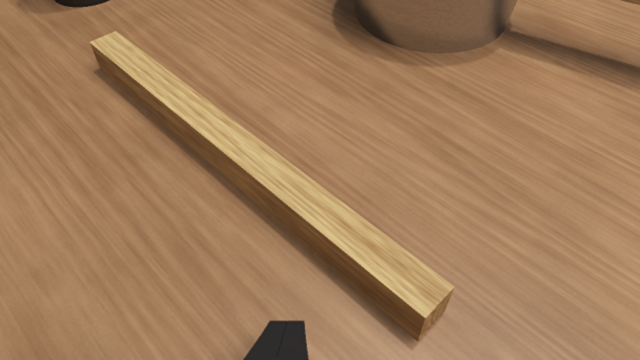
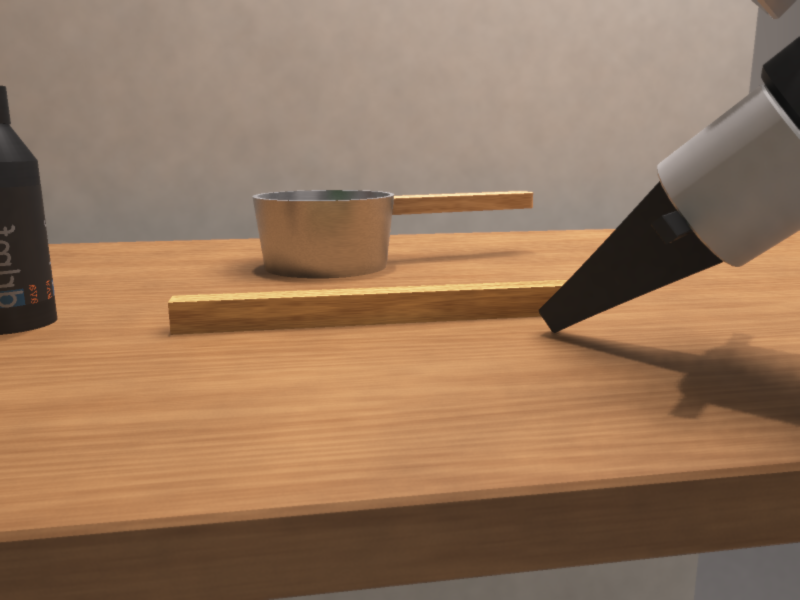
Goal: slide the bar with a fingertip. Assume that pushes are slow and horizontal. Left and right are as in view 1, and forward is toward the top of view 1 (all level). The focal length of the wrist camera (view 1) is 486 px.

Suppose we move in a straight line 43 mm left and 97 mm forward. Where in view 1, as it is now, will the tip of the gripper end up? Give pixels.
[206, 145]

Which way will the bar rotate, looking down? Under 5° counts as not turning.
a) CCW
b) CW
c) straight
c

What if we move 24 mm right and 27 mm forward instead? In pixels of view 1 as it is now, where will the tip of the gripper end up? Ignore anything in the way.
[353, 270]

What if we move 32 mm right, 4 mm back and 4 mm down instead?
[382, 356]
